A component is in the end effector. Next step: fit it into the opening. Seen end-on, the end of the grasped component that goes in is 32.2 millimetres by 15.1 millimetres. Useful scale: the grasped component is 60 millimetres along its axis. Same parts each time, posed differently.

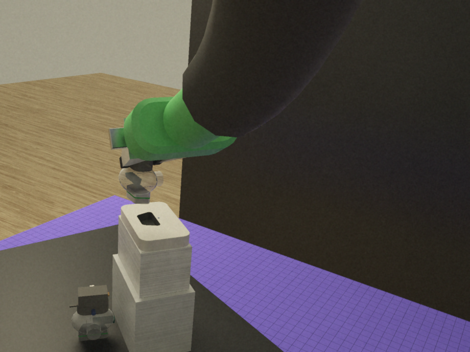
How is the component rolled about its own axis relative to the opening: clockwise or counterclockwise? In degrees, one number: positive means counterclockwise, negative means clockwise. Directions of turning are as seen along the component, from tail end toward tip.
8
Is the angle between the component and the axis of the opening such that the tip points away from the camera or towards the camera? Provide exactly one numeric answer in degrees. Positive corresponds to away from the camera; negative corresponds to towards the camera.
-2
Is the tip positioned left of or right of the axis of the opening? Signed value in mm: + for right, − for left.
-12.2

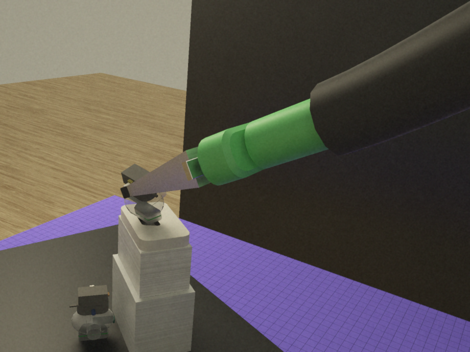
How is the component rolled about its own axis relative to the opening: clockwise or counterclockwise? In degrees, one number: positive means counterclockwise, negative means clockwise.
24
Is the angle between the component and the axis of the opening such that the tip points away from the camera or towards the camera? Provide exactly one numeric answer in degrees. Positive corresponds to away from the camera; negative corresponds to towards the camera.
18
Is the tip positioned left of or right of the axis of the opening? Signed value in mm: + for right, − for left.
-0.3

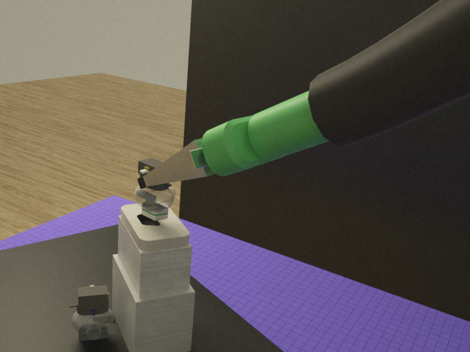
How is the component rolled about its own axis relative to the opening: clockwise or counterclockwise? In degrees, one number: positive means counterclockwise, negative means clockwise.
25
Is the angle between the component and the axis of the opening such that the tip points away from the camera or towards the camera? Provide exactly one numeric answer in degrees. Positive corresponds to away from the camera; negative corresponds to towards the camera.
0
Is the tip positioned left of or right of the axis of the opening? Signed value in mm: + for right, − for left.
5.7
